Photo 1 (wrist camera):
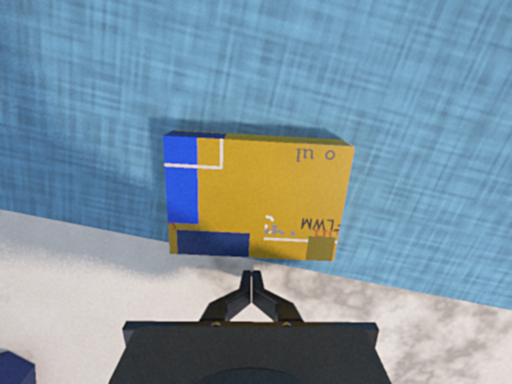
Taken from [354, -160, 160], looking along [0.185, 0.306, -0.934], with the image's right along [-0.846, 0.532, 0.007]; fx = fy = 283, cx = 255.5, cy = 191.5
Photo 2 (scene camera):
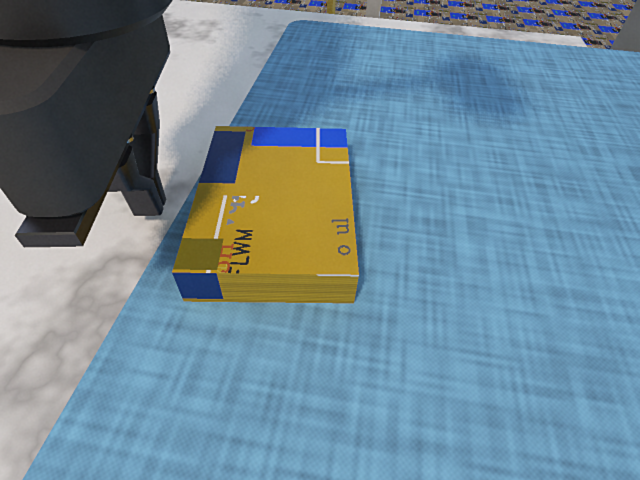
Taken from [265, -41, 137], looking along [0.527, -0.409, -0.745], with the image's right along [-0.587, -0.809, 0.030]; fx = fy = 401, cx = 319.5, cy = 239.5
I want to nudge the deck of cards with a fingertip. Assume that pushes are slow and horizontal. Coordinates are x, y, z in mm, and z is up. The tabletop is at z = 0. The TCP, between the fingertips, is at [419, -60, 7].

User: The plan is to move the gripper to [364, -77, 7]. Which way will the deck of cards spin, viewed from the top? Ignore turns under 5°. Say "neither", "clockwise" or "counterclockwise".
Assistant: counterclockwise
